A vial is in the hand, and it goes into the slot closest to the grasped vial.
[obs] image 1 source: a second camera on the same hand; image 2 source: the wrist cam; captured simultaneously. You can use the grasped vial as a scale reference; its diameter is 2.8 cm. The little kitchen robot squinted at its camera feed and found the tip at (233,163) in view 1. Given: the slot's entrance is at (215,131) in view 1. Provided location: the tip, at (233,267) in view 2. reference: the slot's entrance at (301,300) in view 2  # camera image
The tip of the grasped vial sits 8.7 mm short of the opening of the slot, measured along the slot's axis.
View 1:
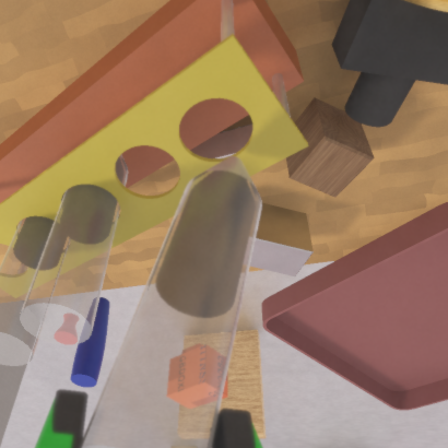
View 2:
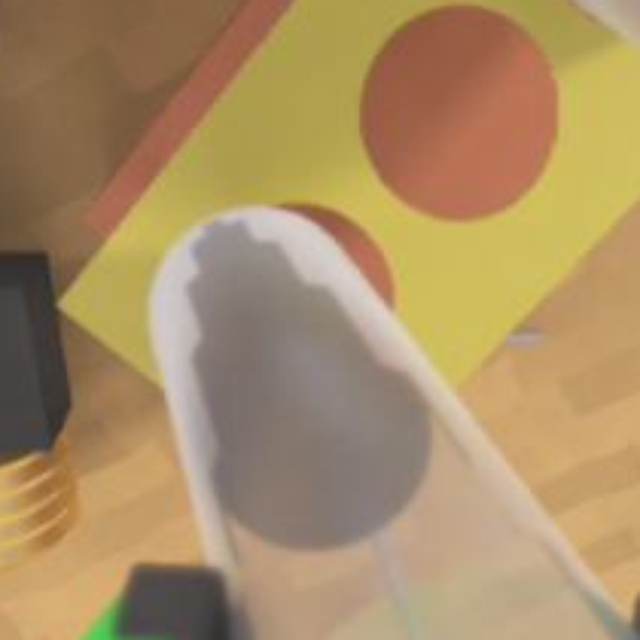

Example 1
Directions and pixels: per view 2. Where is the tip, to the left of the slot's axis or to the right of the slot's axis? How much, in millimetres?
left, 10.5 mm

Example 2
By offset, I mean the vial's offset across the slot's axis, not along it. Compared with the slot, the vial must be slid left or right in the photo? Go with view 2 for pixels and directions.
Right

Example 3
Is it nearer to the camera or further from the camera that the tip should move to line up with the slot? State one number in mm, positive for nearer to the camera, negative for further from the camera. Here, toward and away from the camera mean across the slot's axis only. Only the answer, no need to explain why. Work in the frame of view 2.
-5.6

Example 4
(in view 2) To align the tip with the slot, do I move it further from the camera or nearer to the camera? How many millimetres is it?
further, 5.6 mm

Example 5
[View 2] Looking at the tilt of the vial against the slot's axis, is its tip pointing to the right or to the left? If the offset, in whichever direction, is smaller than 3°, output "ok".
left

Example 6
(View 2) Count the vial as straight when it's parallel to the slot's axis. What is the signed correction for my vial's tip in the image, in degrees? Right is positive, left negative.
11°
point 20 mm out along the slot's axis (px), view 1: (214,161)
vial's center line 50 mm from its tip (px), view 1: (207,250)
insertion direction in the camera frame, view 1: [0.14, -0.71, 0.69]
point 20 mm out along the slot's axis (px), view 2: (298,343)
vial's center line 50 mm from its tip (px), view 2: (291,386)
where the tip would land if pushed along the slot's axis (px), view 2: (236,251)
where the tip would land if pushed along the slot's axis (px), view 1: (233,151)
